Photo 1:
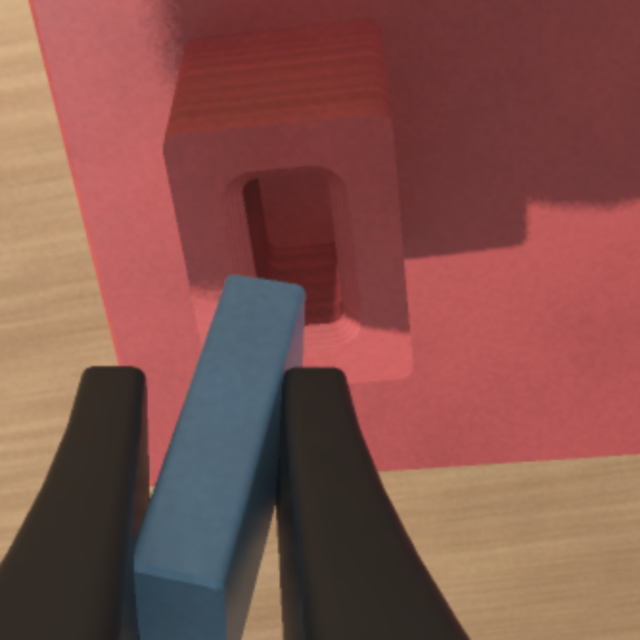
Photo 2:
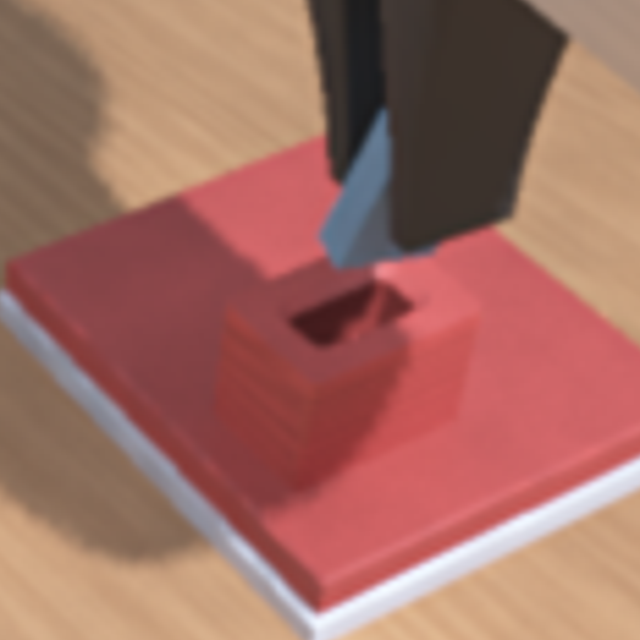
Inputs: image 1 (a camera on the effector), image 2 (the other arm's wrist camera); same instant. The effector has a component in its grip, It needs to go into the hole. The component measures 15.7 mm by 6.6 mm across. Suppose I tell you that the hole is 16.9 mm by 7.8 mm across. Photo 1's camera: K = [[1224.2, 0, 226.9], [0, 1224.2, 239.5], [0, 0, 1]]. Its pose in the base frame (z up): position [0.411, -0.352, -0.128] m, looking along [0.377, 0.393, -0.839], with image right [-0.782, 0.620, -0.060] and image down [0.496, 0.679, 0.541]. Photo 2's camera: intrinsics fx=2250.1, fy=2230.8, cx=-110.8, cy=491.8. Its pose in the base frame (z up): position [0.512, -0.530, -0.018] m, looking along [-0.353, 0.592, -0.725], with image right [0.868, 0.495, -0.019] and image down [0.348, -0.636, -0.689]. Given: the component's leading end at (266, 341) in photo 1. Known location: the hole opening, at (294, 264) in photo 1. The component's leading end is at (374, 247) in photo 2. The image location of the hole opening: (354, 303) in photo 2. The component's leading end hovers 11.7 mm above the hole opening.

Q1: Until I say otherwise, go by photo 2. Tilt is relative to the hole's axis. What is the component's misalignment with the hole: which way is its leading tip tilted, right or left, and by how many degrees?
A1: Left, 15 degrees
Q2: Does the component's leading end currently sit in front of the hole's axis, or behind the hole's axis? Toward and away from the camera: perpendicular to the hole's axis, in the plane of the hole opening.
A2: in front
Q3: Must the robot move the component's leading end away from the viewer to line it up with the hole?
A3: yes
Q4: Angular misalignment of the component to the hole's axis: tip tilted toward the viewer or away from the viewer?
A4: away
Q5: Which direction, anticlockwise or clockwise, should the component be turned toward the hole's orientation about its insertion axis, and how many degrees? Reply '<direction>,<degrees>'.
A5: anticlockwise,9
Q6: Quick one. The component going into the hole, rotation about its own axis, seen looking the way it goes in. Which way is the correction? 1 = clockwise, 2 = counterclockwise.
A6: 2
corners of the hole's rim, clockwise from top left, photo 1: (239, 189), (326, 181), (345, 333), (264, 339)
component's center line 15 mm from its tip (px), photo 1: (223, 484)
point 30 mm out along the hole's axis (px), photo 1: (287, 495)
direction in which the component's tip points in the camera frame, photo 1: [0.24, -0.67, 0.70]
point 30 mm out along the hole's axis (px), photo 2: (385, 126)
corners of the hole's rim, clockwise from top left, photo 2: (286, 309), (385, 266), (421, 298), (322, 342)
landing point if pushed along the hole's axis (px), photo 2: (362, 313)
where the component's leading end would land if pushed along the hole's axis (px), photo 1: (270, 263)
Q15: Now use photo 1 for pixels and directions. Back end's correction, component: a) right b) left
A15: a
